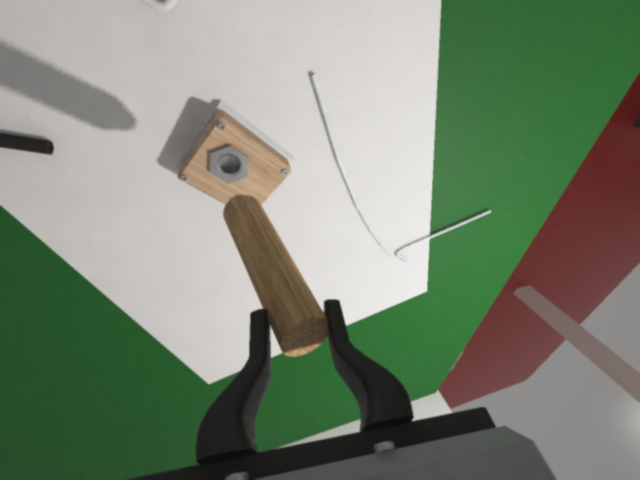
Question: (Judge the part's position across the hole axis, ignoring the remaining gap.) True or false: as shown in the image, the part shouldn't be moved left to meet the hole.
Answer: False
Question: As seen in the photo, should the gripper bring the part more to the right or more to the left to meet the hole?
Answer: It should bring it more to the left.
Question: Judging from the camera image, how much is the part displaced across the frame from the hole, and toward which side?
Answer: 6.5 mm toward the right
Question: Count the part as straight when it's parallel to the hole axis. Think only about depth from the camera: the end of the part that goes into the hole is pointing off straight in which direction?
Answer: Away from the camera
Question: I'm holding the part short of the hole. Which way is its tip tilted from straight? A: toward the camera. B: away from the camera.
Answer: B
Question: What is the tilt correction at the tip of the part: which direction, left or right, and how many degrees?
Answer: Right, 11°
